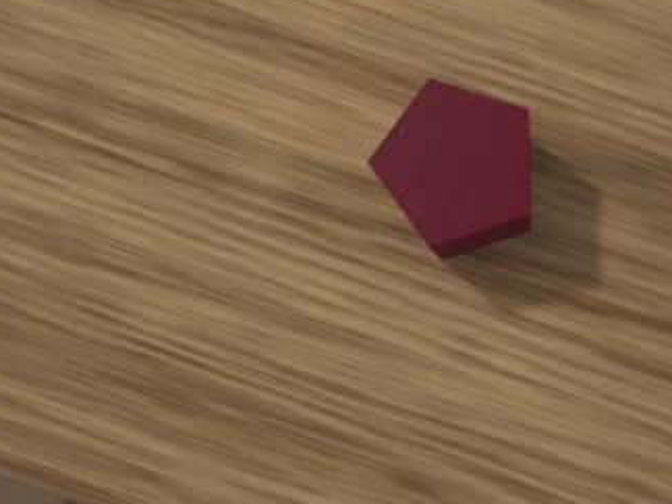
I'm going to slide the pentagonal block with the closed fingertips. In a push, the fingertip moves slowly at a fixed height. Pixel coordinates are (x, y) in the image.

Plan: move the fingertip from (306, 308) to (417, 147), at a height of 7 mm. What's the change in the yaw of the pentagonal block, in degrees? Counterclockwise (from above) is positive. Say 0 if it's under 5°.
-35

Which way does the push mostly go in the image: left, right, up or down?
up
